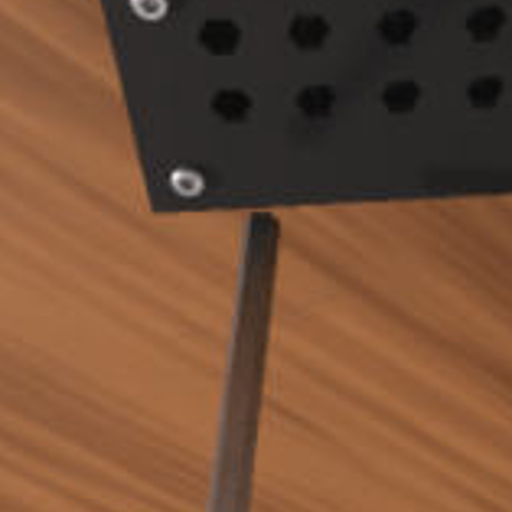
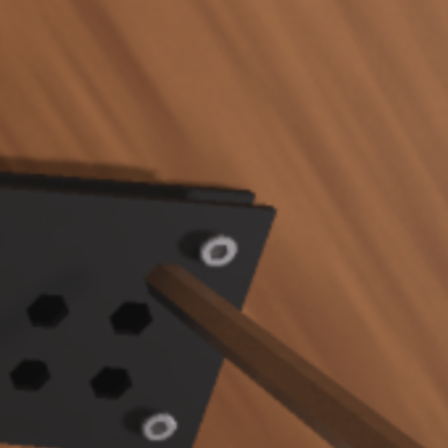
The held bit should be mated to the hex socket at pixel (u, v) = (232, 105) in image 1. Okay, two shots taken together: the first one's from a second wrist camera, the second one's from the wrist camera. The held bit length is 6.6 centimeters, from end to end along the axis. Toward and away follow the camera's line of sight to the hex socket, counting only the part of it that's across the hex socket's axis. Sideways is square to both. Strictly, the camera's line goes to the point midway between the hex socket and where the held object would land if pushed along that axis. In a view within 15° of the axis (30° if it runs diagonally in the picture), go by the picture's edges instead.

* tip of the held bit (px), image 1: (262, 222)
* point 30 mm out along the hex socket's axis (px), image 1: (224, 282)
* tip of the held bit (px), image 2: (162, 279)
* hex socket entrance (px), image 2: (131, 318)
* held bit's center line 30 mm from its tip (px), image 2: (324, 406)
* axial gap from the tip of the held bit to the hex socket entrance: 9.8 mm
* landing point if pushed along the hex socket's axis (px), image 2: (130, 246)
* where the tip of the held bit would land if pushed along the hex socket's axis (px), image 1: (264, 169)

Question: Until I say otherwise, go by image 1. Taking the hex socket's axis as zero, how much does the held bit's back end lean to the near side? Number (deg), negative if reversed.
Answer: -3

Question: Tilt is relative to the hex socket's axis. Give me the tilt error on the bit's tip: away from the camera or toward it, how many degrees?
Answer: Toward the camera, 3°

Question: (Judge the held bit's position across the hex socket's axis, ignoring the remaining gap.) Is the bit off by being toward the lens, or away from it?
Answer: Away from the lens, 9.2 mm.

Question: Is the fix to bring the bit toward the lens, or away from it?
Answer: Toward the lens, 9.2 mm.
